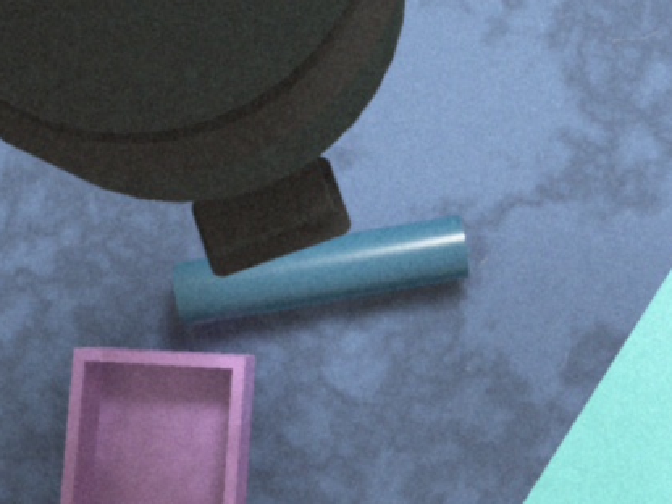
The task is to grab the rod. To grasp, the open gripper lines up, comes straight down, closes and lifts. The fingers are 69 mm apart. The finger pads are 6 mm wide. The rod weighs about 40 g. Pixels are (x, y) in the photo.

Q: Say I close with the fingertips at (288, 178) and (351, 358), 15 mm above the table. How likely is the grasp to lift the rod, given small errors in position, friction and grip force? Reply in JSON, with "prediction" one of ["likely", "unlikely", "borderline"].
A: {"prediction": "borderline"}
